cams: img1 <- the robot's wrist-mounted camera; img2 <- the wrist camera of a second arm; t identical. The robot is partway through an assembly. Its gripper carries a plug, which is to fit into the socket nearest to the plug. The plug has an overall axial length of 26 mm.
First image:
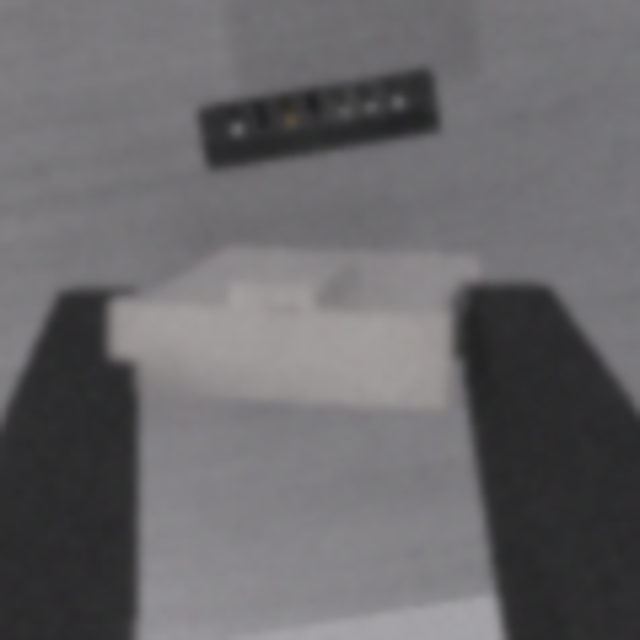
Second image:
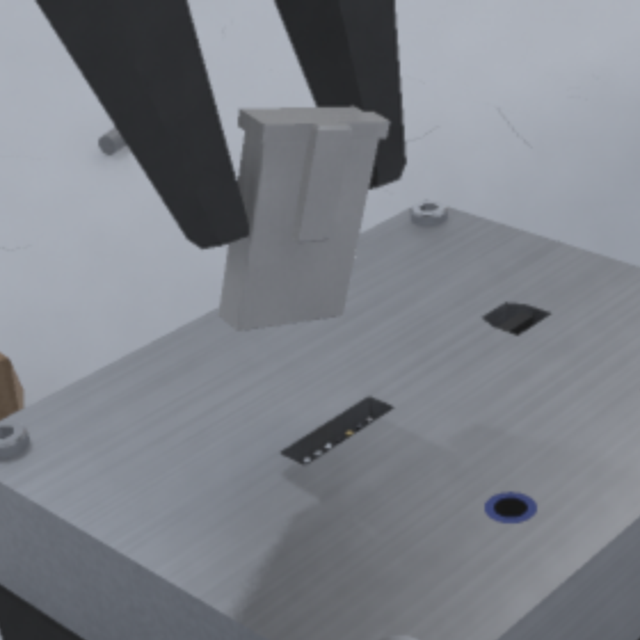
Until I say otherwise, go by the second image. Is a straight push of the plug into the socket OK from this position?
No. Tilt the plug's rear end 15° left and 3° to the near side, pivoting on its tip. Turn it 9° counterclockwise, as seen from its rear end. Shift the plug 6 mm right and 7 mm to the near side. Then push it straight in.
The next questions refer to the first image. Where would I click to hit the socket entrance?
(319, 119)
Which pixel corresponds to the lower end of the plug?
(350, 284)
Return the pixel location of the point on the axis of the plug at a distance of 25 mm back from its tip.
(278, 351)
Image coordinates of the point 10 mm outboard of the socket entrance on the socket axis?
(330, 145)
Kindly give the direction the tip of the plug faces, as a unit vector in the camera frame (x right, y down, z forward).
[0.24, -0.03, 0.97]
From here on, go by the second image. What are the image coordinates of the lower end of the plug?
(281, 316)
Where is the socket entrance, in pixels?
(338, 429)
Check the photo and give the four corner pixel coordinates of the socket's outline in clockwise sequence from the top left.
(277, 453), (369, 395), (396, 407), (305, 466)
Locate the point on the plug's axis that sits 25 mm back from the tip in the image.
(315, 123)
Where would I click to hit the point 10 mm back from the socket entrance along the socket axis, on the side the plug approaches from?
(331, 362)
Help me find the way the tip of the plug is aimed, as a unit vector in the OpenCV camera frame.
[-0.22, 0.80, 0.56]
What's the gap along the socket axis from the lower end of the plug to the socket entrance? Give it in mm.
14 mm
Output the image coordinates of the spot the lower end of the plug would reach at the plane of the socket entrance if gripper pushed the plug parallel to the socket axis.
(292, 407)
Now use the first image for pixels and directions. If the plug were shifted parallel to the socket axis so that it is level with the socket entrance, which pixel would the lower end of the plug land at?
(334, 236)
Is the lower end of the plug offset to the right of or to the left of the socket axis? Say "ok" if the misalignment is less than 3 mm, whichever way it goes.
ok
